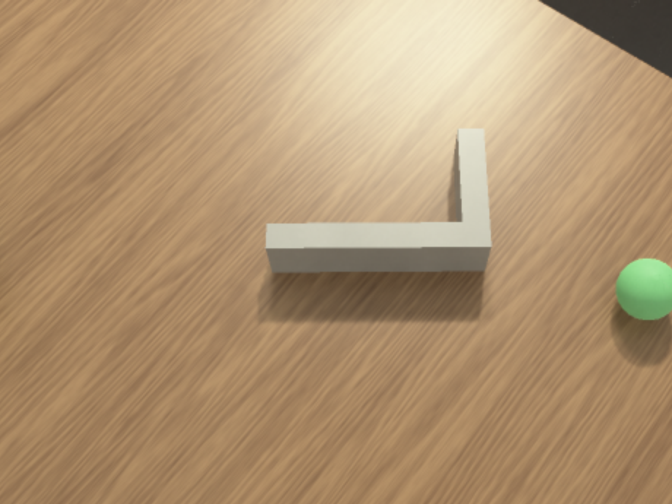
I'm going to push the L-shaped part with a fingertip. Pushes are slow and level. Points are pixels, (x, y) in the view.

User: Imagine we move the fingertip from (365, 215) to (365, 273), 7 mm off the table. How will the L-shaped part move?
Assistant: It slides, and turns counterclockwise by about 20° (seen from above).
